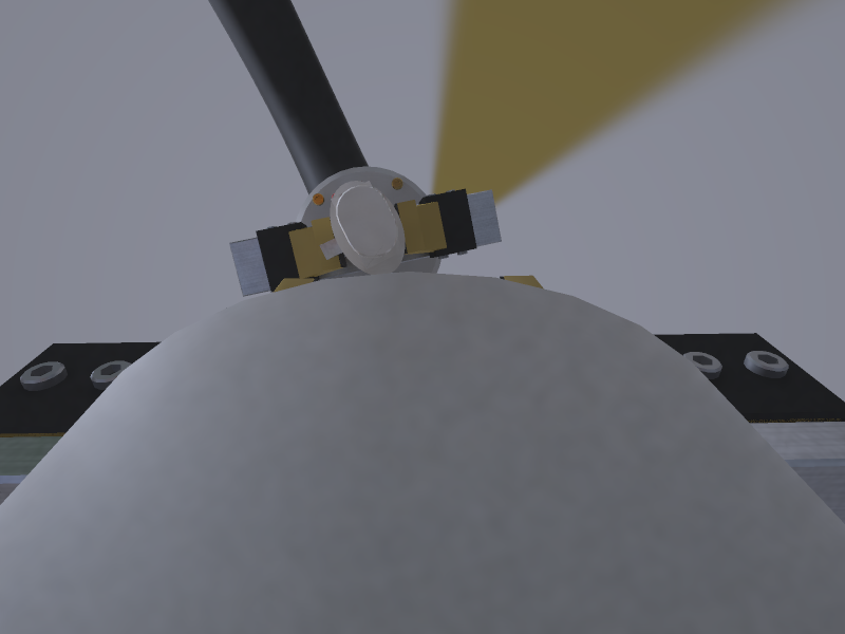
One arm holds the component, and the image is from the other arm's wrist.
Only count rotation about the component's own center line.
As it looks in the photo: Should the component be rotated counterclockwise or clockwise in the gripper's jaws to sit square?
Clockwise
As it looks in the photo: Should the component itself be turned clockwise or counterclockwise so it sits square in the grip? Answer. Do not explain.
Clockwise
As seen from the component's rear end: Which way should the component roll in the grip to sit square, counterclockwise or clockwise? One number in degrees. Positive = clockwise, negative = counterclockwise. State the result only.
-14.3
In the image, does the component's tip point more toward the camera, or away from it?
Toward
